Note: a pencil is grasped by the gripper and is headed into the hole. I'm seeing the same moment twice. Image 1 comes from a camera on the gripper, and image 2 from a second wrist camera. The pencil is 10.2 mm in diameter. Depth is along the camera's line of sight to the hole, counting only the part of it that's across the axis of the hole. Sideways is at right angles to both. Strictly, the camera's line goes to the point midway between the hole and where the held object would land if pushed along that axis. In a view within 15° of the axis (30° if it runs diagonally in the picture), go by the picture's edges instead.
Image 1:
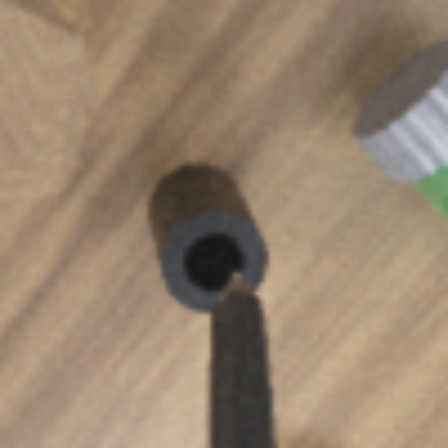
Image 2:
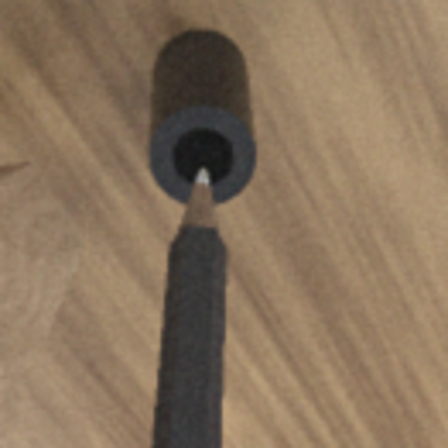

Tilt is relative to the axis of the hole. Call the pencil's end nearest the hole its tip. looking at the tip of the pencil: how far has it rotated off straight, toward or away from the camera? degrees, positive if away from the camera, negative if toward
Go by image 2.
-6°

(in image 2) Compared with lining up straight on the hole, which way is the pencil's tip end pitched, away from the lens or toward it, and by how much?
Toward the lens, 6°

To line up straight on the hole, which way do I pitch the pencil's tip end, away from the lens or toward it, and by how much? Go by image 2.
Away from the lens, 6°

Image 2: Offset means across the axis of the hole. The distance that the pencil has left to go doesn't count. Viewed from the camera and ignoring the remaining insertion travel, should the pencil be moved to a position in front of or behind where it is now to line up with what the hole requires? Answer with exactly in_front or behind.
behind

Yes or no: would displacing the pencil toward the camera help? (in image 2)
No

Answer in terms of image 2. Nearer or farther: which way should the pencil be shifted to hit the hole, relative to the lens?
Farther

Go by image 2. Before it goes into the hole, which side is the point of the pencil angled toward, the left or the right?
It's angled toward the right.

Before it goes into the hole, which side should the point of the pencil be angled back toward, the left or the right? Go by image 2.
It should be angled back toward the left.
